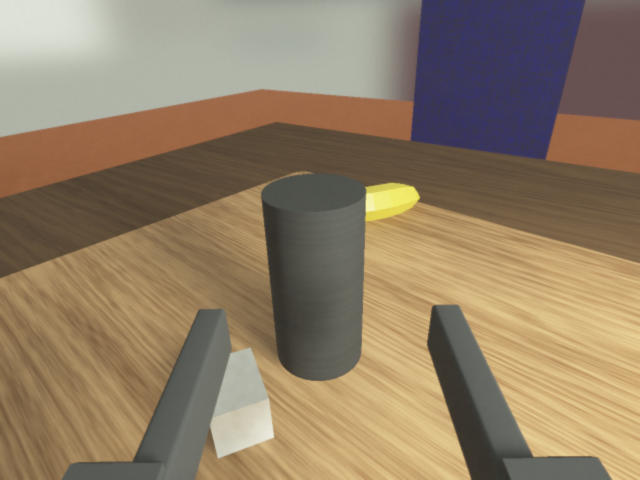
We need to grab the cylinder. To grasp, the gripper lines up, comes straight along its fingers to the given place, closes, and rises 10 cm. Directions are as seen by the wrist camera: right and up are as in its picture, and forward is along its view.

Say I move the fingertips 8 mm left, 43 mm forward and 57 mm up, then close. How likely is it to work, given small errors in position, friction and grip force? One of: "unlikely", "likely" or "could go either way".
could go either way

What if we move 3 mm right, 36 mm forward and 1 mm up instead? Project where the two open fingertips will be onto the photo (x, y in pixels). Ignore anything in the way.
(255, 307) and (412, 304)
